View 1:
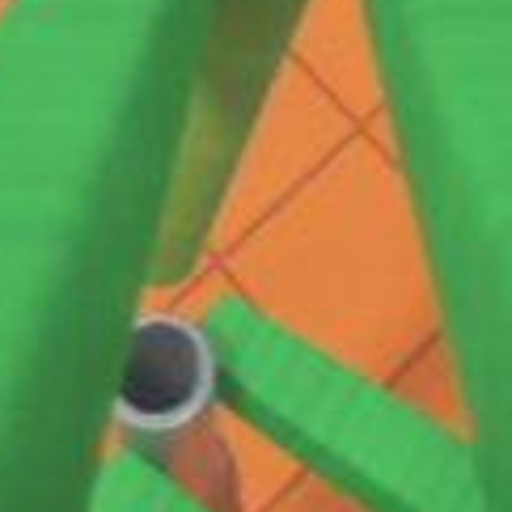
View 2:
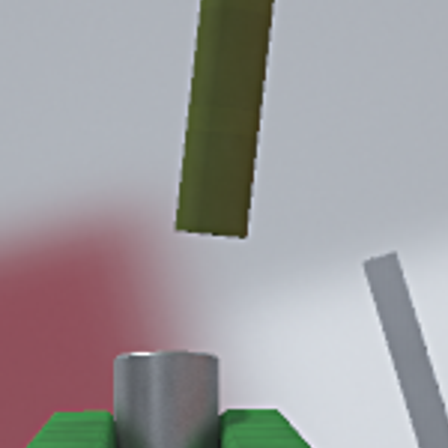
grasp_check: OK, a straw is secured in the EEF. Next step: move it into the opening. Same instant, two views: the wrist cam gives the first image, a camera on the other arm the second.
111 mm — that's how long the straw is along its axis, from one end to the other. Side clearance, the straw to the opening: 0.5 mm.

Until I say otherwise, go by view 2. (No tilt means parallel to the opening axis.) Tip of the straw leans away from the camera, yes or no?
Yes
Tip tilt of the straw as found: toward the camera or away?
As found, the tip is tilted 12° away from the camera.
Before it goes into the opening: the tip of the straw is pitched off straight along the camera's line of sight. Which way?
Away from the lens
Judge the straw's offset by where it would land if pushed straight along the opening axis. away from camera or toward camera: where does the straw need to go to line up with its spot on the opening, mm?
toward camera, 3.3 mm
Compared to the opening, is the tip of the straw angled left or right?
Left.
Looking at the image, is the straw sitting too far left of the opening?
No
